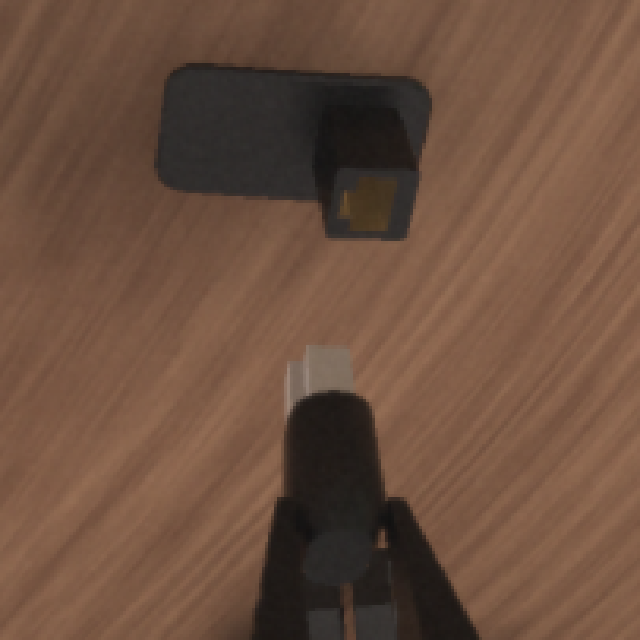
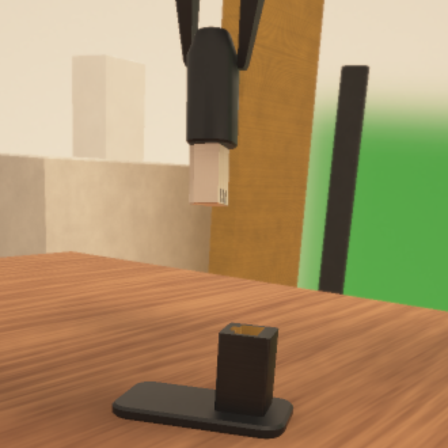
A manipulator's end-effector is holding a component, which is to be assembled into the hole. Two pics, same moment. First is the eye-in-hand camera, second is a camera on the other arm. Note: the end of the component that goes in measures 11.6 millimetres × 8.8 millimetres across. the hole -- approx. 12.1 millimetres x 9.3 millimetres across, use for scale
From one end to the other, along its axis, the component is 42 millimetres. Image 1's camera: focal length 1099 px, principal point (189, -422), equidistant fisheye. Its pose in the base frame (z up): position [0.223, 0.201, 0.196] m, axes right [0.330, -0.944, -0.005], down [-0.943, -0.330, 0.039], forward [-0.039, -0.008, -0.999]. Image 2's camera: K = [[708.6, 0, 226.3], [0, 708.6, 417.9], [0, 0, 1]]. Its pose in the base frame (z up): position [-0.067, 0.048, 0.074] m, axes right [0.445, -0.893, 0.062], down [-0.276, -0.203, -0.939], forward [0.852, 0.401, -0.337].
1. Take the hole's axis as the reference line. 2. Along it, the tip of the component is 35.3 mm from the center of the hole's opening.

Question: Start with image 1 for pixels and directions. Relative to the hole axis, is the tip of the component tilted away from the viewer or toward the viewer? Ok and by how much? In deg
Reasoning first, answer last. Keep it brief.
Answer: If it were straight, the component would be seen about 44° from end-on
It's seen about 38° from end-on
Its back end leans 44 - 38 = 6° toward the viewer, so its tip points away from the viewer
Answer: Away, 6°
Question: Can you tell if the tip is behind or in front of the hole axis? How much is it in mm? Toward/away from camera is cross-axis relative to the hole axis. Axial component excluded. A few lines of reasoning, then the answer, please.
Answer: Image 1: tip at (322, 373), hole at (372, 205)
Image 2: tip at (211, 204), hole at (249, 330)
Let g be the gap along the axis, d the offset away from image 1's camera, and s the offset to the right in image 1
s ≈ -13.8 mm
In image 1 it looks 25.2 mm out along the axis: 0.59 g + 0.81 d + 0.05 s = 25.2
In image 2 it looks 32.8 mm out along the axis: 0.98 g - 0.21 d + 0.03 s = 32.8
Solving: g = 35.2 mm, d = 6.3 mm
Answer: Behind, 6.3 mm
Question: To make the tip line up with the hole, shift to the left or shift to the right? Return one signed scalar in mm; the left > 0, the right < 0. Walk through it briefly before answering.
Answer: Tip at (322, 373), hole at (372, 205)
Gap along the axis ≈ 35.3 mm
Pushed straight in, it lands at (303, 246)
Its miss has a component of 76.7 px to the left
Scale that way ≈ 5.58 px/mm
Offset = 76.7 / 5.58 = 13.7 mm
Answer: -13.7
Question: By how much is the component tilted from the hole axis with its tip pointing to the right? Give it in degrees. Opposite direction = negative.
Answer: 2
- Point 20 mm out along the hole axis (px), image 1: (390, 270)
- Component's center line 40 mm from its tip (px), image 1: (336, 547)
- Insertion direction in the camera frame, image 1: [0.00, -0.04, 1.00]
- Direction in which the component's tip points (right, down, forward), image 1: [0.06, 0.07, 1.00]
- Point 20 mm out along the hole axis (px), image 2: (254, 261)
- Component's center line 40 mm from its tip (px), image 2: (214, 42)
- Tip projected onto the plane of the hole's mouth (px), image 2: (204, 333)
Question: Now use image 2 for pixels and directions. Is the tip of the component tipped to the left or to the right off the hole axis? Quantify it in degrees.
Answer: Right, 2°
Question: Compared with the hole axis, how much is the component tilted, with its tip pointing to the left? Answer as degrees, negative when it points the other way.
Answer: -2
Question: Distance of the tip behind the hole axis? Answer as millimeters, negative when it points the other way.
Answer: -7.5
